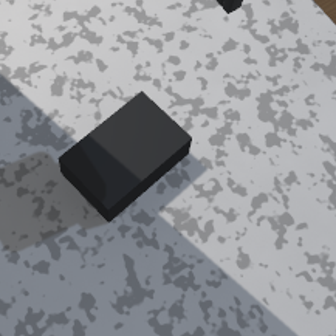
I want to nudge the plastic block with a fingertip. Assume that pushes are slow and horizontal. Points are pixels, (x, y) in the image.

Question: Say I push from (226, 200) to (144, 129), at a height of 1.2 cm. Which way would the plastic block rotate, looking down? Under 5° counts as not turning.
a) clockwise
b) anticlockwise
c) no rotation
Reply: b
